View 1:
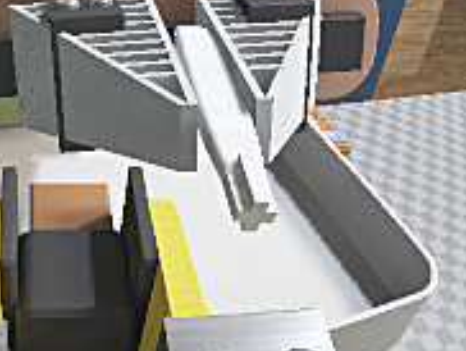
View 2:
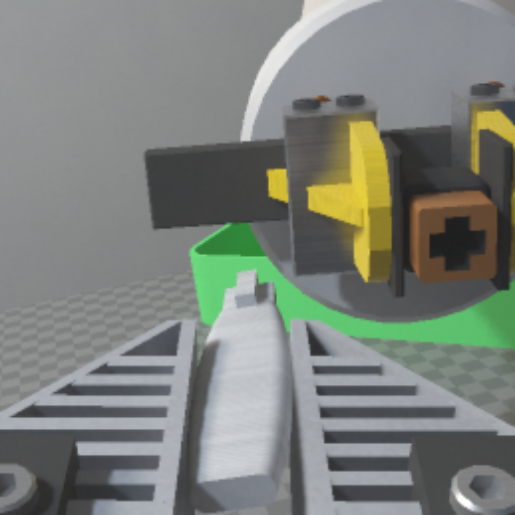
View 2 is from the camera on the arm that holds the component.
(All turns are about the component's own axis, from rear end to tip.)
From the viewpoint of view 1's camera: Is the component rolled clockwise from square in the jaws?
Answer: Yes
